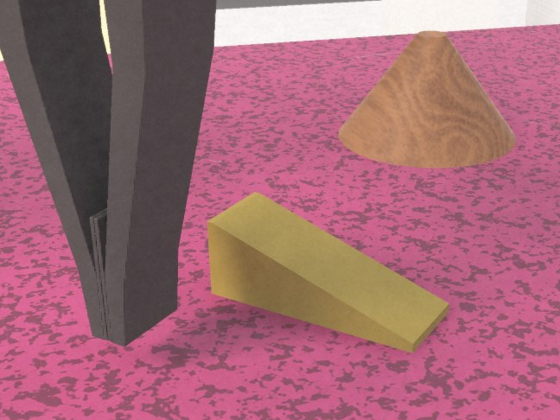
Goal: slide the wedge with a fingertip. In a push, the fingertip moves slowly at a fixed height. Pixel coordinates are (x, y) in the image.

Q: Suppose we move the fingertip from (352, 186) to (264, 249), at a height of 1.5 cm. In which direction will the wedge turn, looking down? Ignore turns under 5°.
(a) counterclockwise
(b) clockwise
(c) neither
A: a
